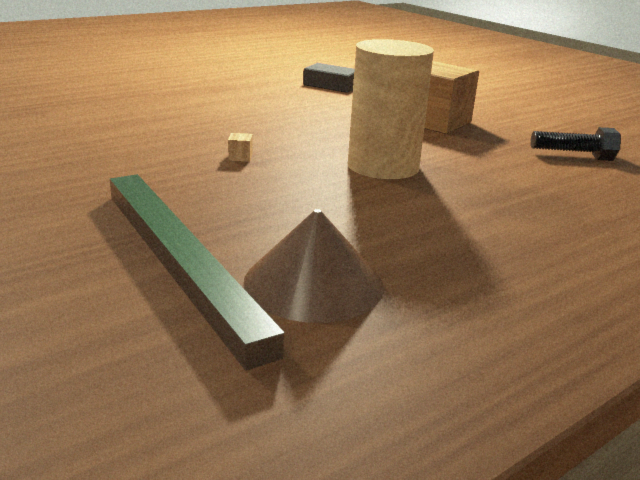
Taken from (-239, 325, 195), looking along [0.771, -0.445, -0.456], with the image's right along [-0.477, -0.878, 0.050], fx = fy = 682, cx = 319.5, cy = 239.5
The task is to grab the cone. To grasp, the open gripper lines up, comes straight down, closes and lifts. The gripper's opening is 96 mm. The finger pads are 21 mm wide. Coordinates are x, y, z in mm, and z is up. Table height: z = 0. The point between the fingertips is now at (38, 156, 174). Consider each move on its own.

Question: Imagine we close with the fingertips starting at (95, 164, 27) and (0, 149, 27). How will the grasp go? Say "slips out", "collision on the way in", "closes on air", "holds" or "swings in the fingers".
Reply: slips out

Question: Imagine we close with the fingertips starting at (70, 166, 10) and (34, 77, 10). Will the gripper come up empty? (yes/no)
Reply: yes

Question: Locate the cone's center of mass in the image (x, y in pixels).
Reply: (314, 265)
